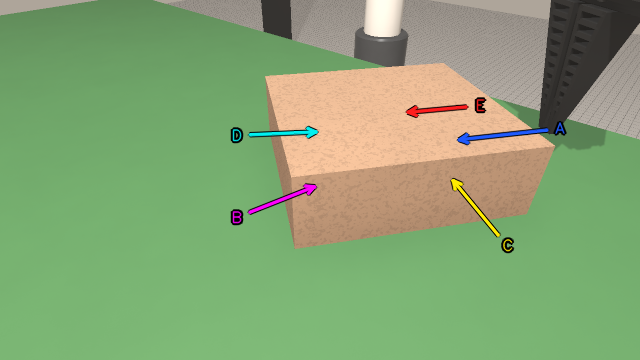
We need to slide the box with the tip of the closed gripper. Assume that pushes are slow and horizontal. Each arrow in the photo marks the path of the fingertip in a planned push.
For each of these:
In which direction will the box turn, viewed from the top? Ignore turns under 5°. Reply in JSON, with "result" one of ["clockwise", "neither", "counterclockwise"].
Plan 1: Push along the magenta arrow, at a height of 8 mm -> {"result": "neither"}
